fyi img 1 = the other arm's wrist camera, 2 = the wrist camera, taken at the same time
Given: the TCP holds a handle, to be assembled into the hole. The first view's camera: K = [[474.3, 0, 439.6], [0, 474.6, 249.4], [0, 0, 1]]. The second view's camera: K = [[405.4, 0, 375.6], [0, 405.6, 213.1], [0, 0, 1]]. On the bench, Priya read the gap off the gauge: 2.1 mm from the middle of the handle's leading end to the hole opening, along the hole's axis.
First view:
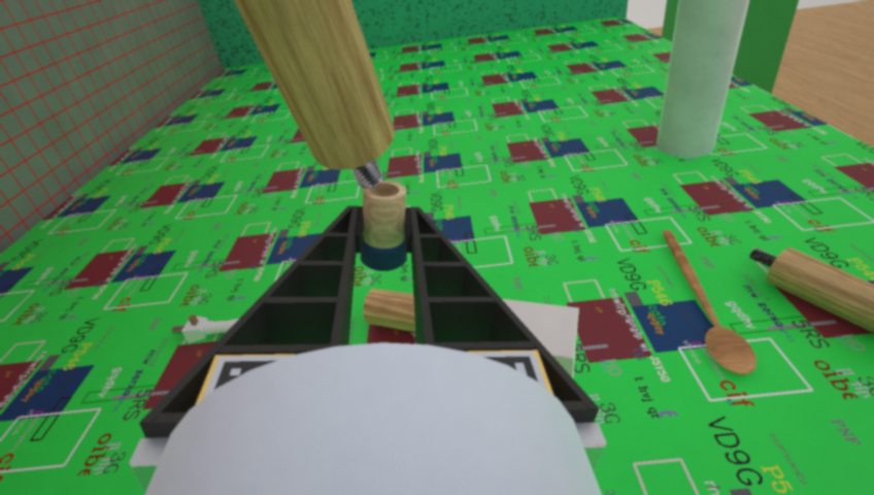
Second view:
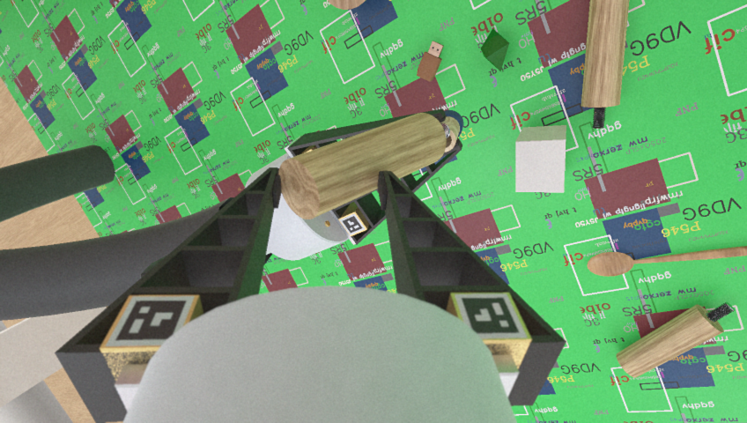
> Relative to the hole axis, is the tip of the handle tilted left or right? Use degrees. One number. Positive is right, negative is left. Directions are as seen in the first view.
16
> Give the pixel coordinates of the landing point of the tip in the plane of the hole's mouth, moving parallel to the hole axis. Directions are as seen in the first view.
(370, 184)
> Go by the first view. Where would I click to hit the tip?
(370, 179)
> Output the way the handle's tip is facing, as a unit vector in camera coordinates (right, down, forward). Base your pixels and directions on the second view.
[0.66, -0.36, 0.66]
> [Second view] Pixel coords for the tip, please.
(443, 131)
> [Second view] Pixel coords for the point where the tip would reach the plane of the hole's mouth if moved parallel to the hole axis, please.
(444, 129)
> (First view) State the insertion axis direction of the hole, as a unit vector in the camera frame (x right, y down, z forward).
[-0.07, 0.83, 0.55]
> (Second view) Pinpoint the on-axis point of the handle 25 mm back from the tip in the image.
(419, 140)
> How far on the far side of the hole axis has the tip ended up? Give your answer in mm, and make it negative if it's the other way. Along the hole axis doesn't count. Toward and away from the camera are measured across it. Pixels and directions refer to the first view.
4
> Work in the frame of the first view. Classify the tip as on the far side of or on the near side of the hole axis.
Far side
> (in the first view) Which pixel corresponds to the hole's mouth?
(384, 189)
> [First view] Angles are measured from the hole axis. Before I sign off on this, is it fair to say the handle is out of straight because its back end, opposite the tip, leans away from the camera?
No
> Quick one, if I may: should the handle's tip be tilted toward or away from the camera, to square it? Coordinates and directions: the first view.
Toward
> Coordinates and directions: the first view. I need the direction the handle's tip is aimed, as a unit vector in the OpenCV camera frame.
[0.18, 0.58, 0.79]
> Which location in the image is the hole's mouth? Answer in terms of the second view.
(442, 140)
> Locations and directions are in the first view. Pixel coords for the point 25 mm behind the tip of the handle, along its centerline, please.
(348, 128)
